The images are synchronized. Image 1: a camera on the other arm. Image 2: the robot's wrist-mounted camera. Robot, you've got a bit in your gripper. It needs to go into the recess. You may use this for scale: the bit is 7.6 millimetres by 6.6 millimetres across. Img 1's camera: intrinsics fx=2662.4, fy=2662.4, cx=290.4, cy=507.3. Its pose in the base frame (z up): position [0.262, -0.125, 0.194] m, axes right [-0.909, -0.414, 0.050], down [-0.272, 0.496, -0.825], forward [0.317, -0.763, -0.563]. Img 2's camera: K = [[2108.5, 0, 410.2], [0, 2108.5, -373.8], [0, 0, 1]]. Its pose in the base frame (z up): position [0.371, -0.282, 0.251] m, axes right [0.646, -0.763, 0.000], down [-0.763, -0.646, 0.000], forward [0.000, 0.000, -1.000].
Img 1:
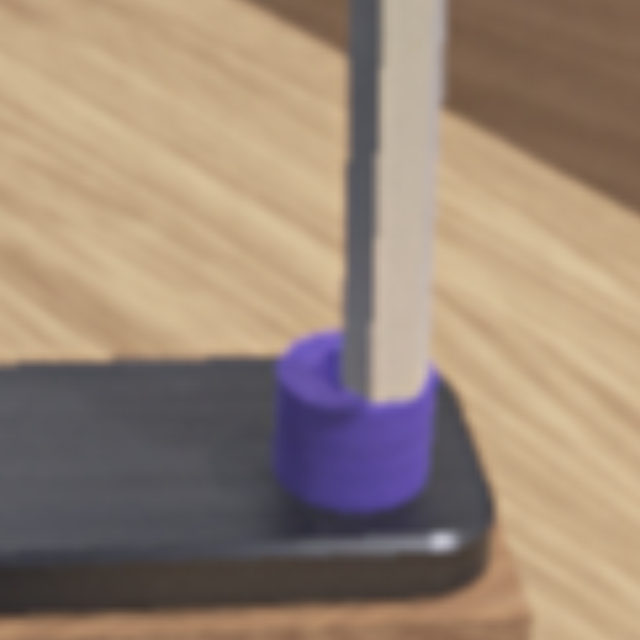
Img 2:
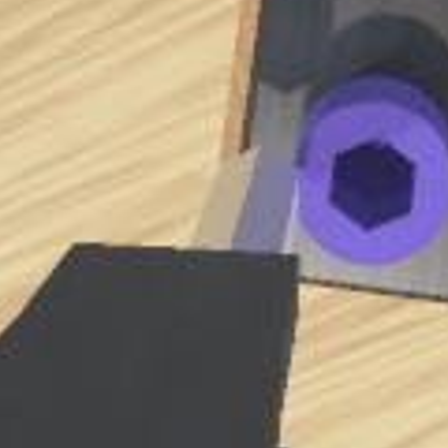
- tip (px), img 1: x=384, y=383
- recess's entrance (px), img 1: x=356, y=370
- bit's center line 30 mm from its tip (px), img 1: x=395, y=52
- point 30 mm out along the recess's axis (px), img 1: x=380, y=53
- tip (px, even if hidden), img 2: x=258, y=189
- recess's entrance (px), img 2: x=372, y=184
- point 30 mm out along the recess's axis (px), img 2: x=365, y=297
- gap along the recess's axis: 4.3 mm
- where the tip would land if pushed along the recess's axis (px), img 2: x=262, y=175
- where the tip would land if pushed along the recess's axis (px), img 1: x=380, y=427
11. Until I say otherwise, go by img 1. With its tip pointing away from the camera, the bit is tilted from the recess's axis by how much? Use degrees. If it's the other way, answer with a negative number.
0.3
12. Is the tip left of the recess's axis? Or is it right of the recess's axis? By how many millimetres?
right, 2.4 mm
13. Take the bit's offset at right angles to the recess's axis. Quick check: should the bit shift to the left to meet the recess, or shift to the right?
It should shift to the left.
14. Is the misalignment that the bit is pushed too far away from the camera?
No
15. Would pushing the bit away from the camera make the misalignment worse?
No
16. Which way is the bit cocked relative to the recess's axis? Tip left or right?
right
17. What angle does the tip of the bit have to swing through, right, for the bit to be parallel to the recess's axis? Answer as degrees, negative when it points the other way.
-2.3
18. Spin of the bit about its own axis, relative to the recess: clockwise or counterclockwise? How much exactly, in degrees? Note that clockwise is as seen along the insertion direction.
counterclockwise, 4.9°
